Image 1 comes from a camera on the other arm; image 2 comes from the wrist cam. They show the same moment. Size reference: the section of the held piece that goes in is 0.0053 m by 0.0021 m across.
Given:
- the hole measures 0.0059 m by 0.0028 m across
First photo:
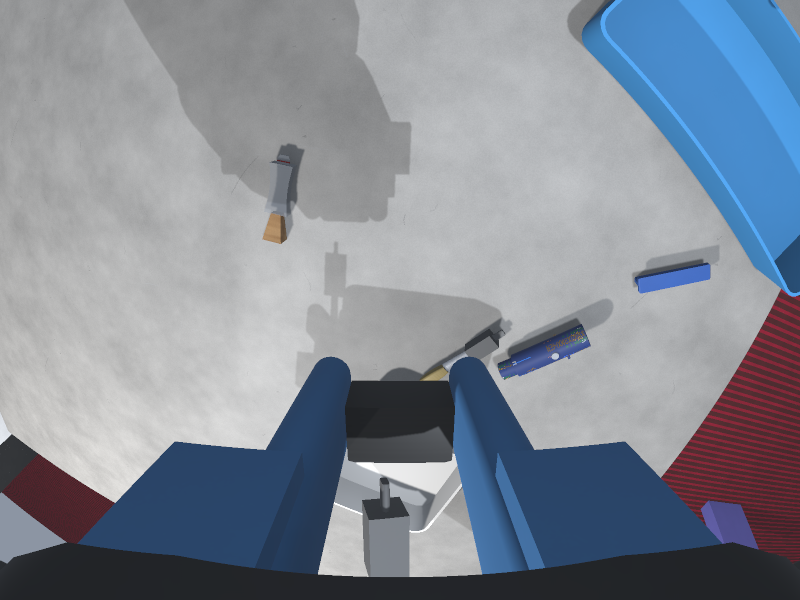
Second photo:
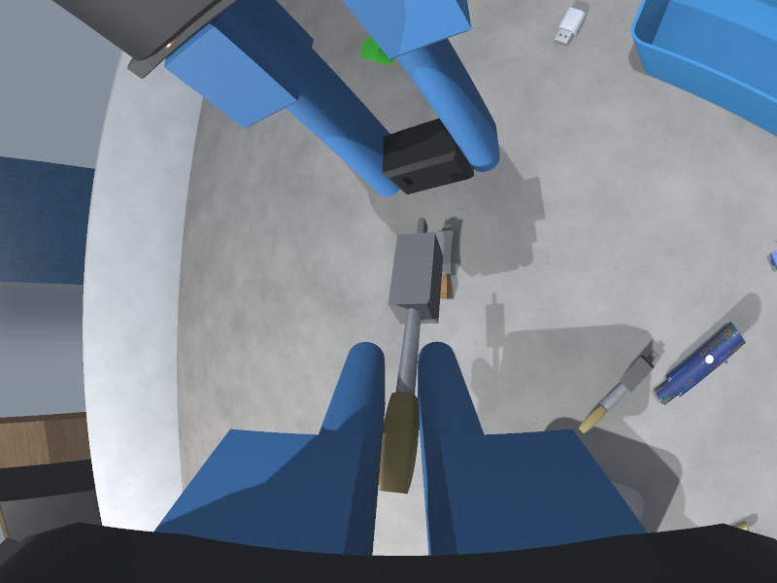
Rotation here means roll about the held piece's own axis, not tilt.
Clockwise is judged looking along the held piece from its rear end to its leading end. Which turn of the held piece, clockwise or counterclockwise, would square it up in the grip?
clockwise

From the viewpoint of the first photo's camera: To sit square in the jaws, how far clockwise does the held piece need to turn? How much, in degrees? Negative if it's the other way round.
-15

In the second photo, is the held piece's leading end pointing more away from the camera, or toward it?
away
